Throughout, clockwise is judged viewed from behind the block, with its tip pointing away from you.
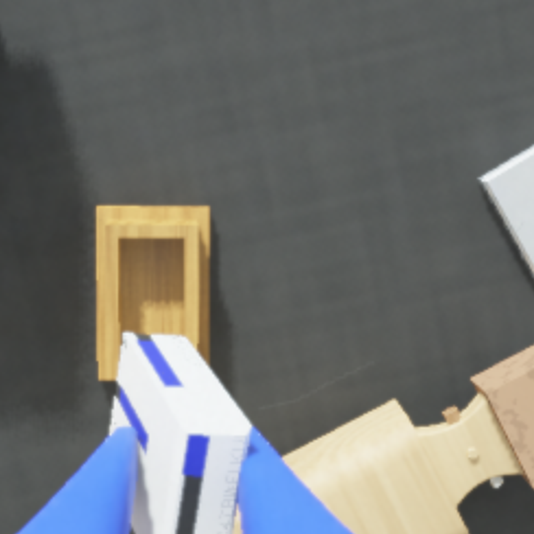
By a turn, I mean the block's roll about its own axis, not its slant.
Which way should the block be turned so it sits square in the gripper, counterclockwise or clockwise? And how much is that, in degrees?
Counterclockwise, 9°
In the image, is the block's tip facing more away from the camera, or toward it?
Away
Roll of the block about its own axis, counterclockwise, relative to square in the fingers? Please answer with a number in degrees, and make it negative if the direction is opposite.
-9
